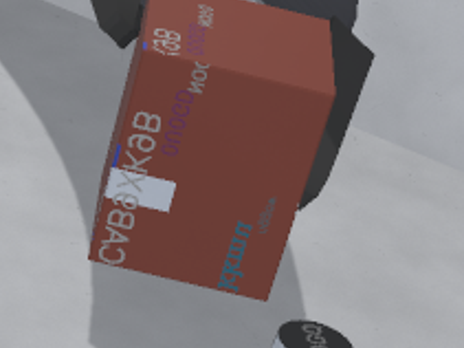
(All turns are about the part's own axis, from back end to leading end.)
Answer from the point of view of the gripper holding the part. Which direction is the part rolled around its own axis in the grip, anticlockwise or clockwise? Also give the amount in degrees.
31° clockwise

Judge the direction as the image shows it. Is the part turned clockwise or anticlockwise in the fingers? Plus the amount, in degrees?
31° anticlockwise
